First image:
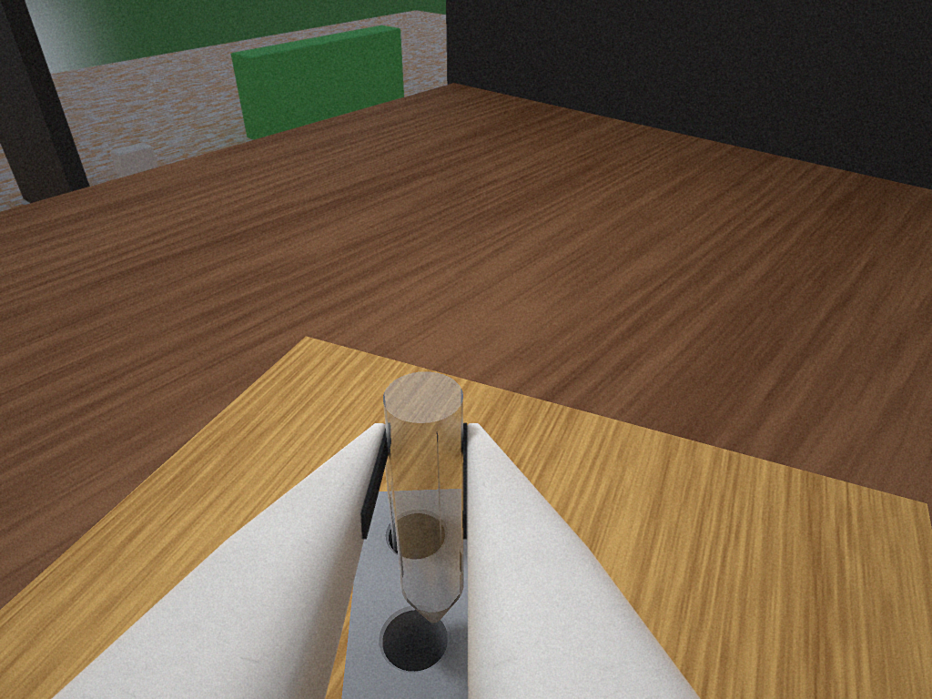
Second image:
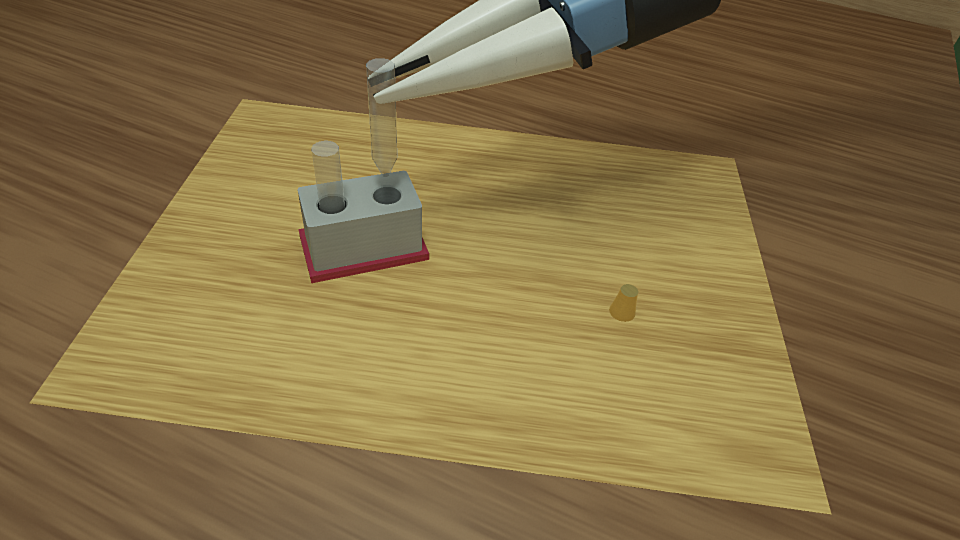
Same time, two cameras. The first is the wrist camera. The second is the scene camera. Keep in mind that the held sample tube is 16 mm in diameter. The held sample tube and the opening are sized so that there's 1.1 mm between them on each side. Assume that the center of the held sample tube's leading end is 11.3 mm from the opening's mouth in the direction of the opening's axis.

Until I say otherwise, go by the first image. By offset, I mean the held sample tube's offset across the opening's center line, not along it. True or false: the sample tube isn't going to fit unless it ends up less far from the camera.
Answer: False

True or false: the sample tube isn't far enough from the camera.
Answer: True

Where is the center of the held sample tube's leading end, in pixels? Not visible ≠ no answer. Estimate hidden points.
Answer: (434, 616)

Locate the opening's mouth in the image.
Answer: (415, 637)

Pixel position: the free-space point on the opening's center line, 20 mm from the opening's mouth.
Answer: (411, 595)

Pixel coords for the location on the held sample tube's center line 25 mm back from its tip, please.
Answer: (431, 557)

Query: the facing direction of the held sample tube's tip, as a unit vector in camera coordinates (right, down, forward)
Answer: [0.00, 0.81, 0.58]

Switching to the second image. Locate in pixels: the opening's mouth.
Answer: (386, 194)

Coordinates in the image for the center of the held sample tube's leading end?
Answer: (385, 175)

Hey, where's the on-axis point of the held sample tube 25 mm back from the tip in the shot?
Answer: (384, 142)

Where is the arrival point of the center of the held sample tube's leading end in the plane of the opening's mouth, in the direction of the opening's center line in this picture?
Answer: (386, 189)

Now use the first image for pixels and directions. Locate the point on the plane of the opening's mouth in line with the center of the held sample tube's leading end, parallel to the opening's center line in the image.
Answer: (435, 639)
